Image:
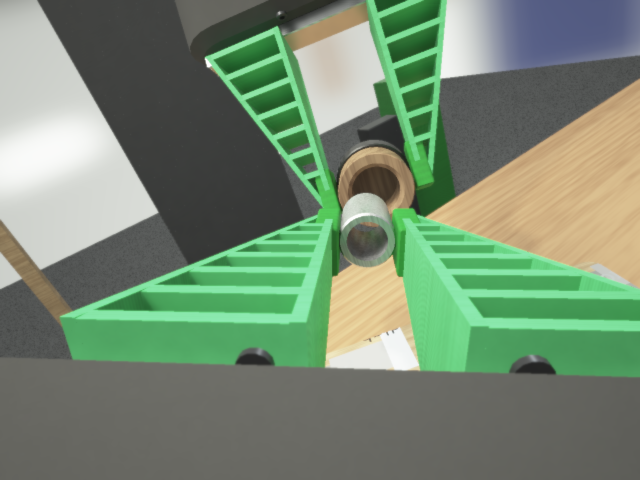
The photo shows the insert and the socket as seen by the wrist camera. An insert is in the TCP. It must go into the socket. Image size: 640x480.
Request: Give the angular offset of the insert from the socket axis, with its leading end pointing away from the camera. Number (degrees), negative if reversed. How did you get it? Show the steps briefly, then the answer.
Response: Leading end at (365, 216)
30 mm back along its center line: (367, 239)
If it were straight, that would be at (368, 245)
The difference has a component of 6.0 px closer to the camera
At about 2.97 px/mm, that's 6.0 / 2.97 = 2.0 mm
Its rear end leans asin(2.0 / 30) = 4° that way, so its leading end points farther from the camera
So: 4
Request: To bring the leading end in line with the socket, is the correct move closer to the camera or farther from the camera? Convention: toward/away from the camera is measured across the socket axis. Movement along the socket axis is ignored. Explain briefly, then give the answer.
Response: Leading end at (365, 216), socket at (376, 191)
Gap along the axis ≈ 22.5 mm
Pushed straight in, it lands at (363, 199)
Its miss has a component of 6.4 px farther from the camera
Scale that way ≈ 2.22 px/mm
Offset = 6.4 / 2.22 = 2.9 mm
So: closer
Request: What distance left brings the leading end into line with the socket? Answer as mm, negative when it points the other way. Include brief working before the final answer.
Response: Leading end at (365, 216), socket at (376, 191)
Gap along the axis ≈ 22.5 mm
Pushed straight in, it lands at (363, 199)
Its miss has a component of 13.4 px left
Scale that way ≈ 2.32 px/mm
Offset = 13.4 / 2.32 = 5.8 mm
So: -5.8
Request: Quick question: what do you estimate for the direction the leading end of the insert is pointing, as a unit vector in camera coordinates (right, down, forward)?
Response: [0.09, -0.31, 0.95]
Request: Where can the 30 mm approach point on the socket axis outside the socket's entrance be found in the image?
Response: (380, 212)
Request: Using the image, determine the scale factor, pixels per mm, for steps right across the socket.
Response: 2.3
